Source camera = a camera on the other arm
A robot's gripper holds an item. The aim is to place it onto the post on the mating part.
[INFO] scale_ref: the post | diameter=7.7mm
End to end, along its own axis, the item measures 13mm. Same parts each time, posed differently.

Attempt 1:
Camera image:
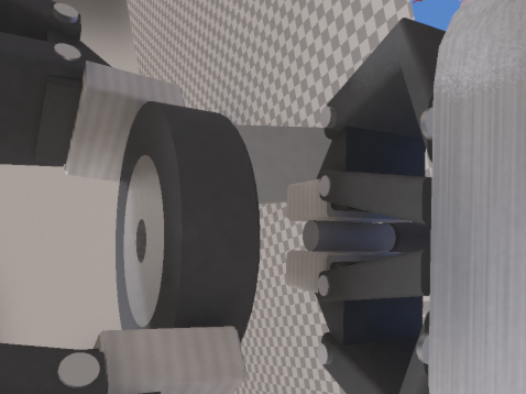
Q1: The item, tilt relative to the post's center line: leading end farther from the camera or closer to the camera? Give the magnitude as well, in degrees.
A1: 0°

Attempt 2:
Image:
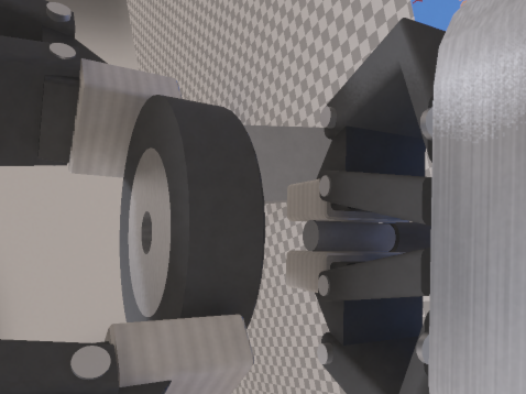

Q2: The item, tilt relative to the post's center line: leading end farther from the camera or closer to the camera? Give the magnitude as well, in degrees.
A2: 0°

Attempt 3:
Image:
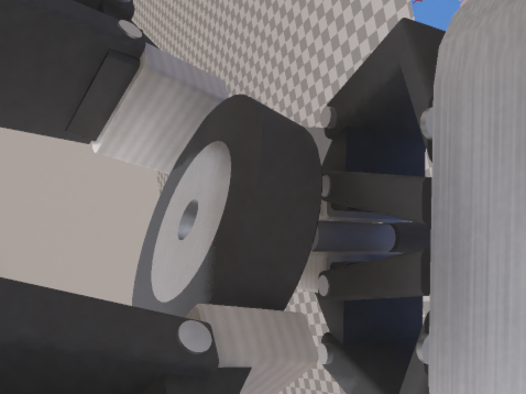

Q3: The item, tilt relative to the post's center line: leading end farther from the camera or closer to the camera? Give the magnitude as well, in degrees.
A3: Farther, 2°
